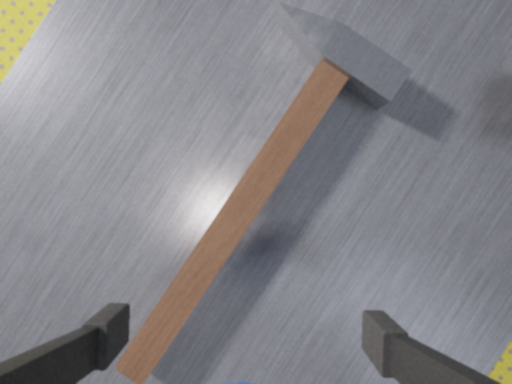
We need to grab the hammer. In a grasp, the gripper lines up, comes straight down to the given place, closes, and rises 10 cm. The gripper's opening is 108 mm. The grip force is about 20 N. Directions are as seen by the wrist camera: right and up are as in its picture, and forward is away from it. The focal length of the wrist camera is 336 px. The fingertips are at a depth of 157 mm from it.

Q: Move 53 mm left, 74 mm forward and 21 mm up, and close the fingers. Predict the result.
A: It swings in the fingers, since they grip too far from its center of mass.

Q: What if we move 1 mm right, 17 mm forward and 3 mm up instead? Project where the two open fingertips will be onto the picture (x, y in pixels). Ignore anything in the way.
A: (144, 305) and (353, 311)

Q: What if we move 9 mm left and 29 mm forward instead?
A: (133, 302) and (328, 307)

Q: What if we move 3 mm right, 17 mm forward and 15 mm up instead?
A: (148, 280) and (357, 286)

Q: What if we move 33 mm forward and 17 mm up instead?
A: (151, 270) and (343, 276)

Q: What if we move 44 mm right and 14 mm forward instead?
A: (228, 312) and (439, 317)

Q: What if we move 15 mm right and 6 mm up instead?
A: (162, 311) and (393, 317)

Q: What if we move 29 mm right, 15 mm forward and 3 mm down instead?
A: (198, 316) and (409, 322)

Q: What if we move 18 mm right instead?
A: (169, 323) and (400, 329)
